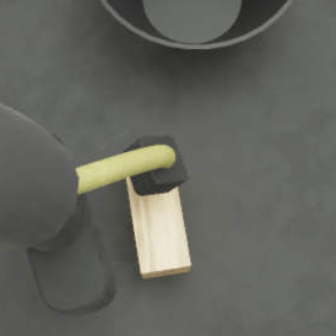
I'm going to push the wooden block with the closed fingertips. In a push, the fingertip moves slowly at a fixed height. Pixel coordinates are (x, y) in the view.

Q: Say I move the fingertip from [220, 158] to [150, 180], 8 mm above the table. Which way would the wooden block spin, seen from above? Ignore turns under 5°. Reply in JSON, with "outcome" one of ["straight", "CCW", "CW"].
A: {"outcome": "CCW"}
